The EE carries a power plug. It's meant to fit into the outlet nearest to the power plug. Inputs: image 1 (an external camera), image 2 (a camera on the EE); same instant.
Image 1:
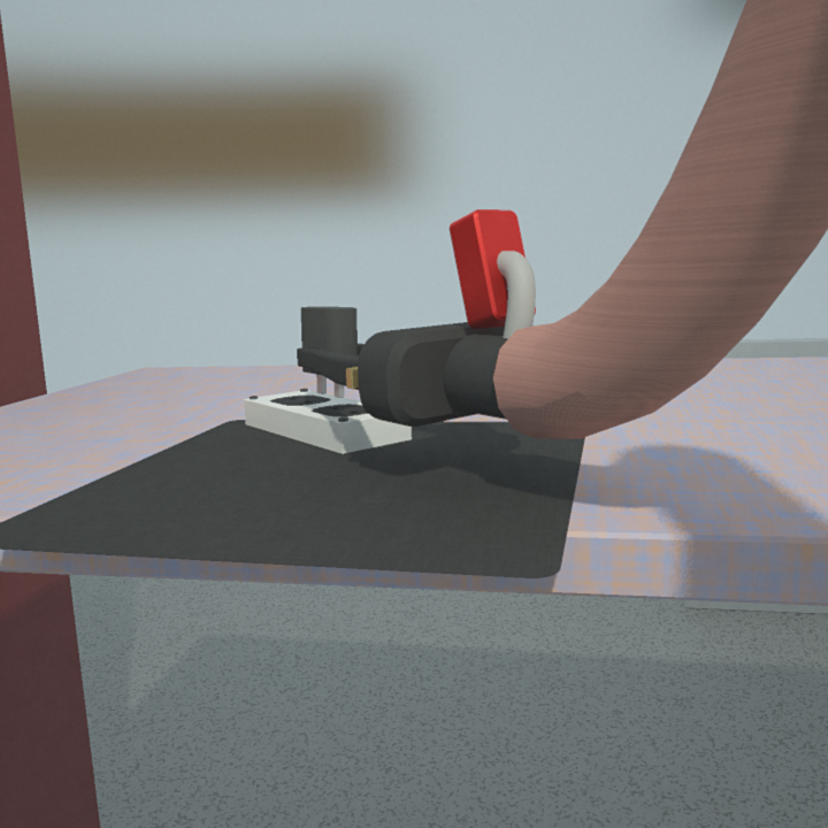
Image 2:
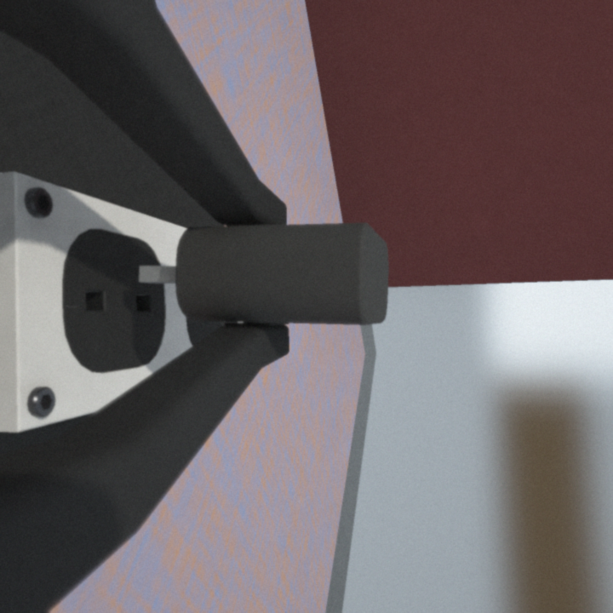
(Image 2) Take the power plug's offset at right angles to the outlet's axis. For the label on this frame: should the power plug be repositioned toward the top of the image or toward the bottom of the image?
Bottom
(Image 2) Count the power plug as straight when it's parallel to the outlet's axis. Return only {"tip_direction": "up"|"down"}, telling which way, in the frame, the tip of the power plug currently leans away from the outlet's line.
{"tip_direction": "up"}
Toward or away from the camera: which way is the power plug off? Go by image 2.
Away from the camera
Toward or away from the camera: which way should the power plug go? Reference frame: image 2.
Toward the camera
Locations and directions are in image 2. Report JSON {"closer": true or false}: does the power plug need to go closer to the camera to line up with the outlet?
{"closer": true}
